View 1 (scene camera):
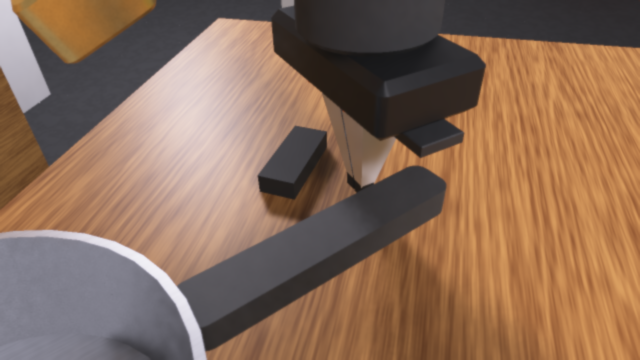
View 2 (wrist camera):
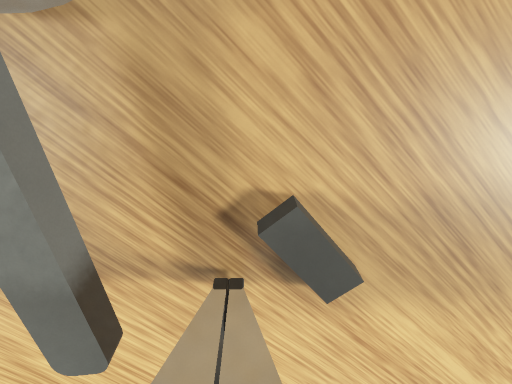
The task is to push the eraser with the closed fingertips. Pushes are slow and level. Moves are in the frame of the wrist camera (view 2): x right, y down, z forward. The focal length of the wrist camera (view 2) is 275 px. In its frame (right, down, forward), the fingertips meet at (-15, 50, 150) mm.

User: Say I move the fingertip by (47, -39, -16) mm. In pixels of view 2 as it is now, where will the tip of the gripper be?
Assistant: (322, 214)

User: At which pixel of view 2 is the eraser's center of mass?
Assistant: (310, 252)

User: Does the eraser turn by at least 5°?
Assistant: Yes.

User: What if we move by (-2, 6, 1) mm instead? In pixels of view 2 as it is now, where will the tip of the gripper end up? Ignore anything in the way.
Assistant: (226, 294)

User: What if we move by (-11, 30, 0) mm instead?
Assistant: (209, 340)

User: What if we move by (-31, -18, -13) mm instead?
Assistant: (164, 257)
